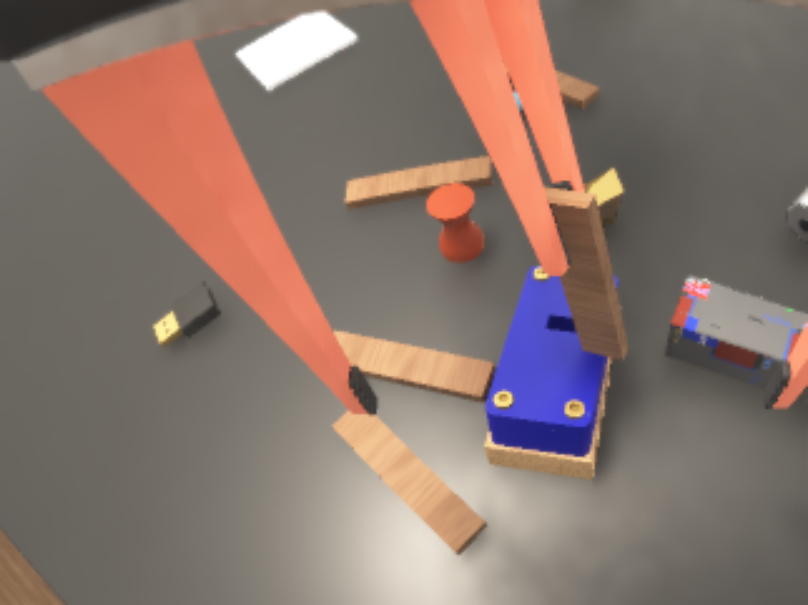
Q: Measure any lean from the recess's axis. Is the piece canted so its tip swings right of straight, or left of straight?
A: Right

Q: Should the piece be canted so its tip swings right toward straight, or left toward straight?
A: Left

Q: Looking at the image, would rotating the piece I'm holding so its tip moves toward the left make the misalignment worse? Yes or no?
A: No

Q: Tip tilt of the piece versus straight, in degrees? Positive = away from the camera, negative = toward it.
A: +7°

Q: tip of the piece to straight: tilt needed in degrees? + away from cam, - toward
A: -7°

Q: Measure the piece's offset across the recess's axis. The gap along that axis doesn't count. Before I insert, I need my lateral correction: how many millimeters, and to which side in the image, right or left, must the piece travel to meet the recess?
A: 12.2 mm, left

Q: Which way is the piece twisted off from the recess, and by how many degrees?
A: Clockwise, 13°

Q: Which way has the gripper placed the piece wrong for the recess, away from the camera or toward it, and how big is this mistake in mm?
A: Toward the camera, 12.3 mm.

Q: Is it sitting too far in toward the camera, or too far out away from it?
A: Too far in toward the camera
